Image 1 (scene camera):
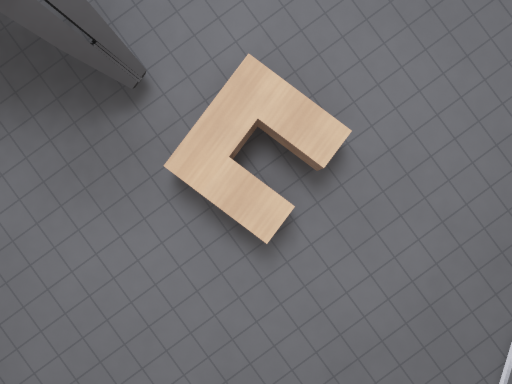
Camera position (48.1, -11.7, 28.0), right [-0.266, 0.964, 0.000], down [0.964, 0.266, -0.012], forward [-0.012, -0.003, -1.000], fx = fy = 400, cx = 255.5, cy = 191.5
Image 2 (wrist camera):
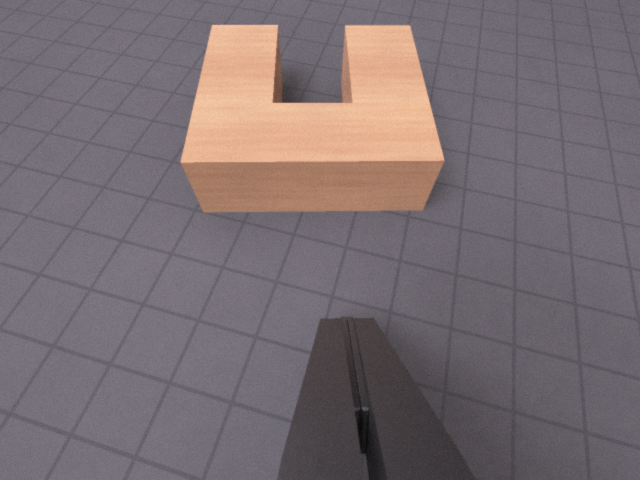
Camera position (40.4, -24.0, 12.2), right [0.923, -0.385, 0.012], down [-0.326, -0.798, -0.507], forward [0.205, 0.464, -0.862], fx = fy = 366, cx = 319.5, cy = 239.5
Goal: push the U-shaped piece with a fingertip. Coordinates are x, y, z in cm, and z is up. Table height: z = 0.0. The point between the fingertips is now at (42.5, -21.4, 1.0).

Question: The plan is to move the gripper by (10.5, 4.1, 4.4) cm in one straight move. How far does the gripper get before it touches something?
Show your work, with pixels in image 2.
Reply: Path of the gripper's tip: (346, 334) to (602, 50)
Height above the table: 1.0 cm to 5.4 cm
Nothing is in the way.
Answer: All the way
